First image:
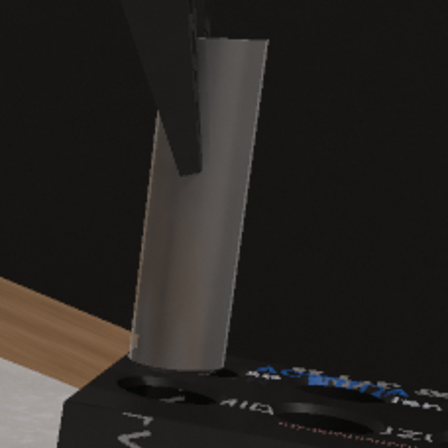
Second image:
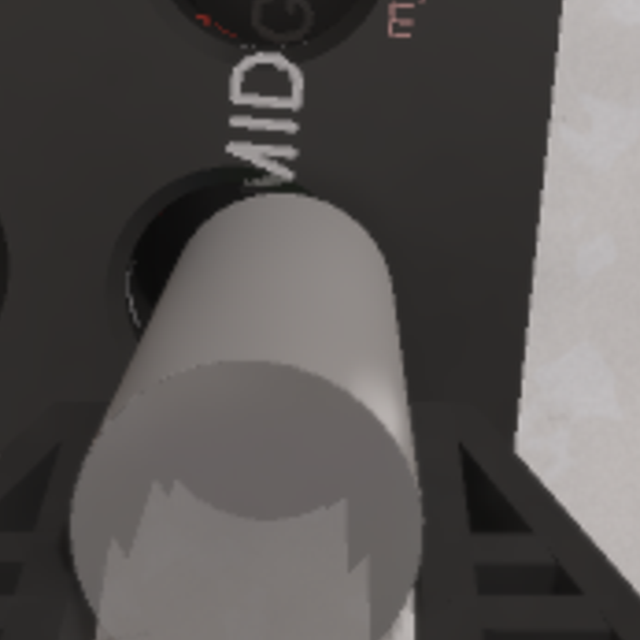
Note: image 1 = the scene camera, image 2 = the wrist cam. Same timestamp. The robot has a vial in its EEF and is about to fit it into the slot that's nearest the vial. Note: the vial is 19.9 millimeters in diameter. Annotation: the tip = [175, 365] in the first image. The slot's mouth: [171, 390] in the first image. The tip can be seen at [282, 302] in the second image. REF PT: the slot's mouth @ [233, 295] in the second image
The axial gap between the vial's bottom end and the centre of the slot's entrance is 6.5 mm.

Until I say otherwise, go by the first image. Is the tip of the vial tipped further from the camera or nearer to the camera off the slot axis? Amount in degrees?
nearer, 0.2°
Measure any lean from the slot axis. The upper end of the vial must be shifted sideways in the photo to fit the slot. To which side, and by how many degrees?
Right, 2.8°
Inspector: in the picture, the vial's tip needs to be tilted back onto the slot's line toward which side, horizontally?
Left
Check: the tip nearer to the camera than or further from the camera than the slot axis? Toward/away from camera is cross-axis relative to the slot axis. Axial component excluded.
nearer
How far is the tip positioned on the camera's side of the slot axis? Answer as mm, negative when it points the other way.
4.7
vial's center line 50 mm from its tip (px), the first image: [205, 125]
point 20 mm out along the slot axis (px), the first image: [187, 299]
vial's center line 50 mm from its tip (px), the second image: [259, 452]
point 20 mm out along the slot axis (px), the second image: [220, 329]
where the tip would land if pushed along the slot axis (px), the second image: [284, 292]
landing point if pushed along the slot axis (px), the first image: [170, 394]
